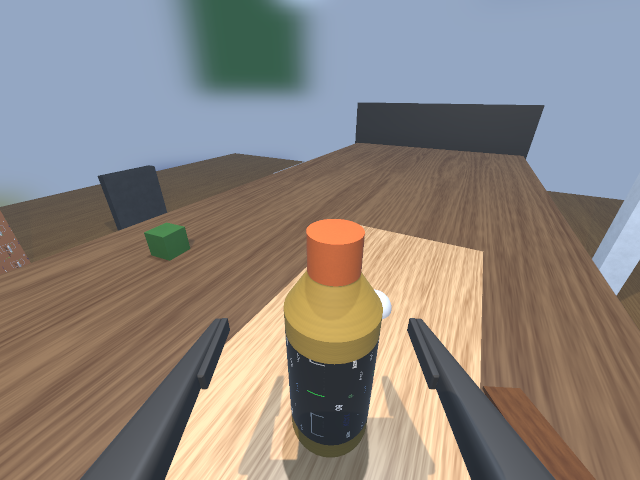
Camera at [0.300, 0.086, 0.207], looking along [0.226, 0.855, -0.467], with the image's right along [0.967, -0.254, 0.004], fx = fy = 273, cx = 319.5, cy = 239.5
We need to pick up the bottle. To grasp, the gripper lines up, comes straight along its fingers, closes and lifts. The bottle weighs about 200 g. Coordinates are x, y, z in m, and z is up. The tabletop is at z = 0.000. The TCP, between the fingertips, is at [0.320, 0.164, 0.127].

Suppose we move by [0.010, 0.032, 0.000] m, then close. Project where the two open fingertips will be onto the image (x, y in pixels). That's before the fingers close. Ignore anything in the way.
[251, 274] and [392, 274]

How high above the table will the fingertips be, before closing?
0.127 m

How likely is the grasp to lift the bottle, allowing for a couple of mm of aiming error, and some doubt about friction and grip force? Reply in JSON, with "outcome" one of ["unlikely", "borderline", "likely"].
{"outcome": "borderline"}

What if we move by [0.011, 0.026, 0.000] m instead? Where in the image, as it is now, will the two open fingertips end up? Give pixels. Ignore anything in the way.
[254, 281] and [399, 281]

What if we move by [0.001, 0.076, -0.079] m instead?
[248, 328] and [340, 329]
